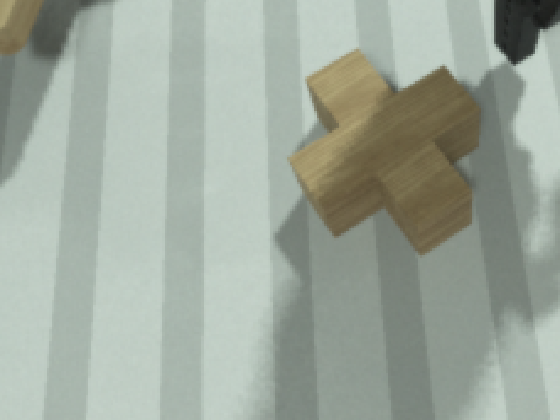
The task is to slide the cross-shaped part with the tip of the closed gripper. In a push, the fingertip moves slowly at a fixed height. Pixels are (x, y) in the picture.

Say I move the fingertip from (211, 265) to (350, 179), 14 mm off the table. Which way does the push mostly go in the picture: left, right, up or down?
right

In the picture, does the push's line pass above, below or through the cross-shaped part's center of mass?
Through it

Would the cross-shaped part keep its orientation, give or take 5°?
Yes.
